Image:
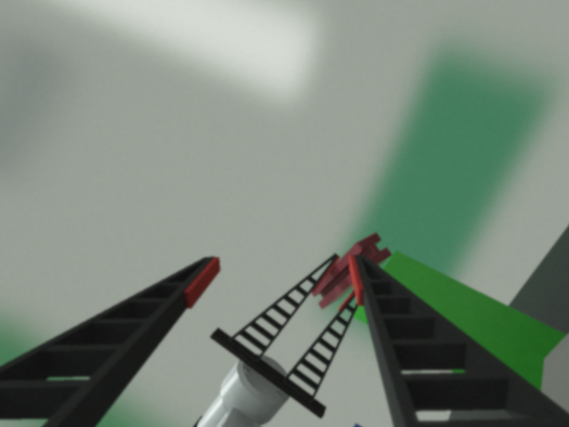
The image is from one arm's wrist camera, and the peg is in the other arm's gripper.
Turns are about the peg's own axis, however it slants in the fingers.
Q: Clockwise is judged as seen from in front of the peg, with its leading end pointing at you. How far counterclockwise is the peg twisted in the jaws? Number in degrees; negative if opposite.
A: -22

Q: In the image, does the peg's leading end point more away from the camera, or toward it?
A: Toward

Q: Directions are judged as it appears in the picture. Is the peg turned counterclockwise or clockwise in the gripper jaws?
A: Clockwise
